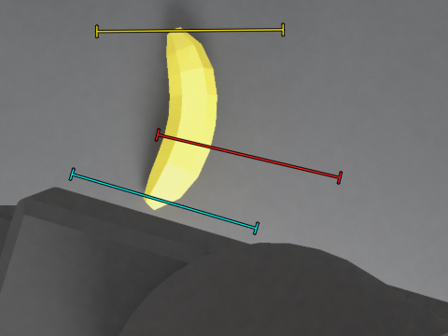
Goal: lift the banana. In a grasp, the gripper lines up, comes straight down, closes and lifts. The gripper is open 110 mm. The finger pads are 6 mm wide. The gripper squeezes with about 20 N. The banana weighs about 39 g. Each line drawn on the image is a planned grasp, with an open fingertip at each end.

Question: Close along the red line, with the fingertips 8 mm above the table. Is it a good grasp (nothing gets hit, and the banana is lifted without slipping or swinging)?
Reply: Yes.
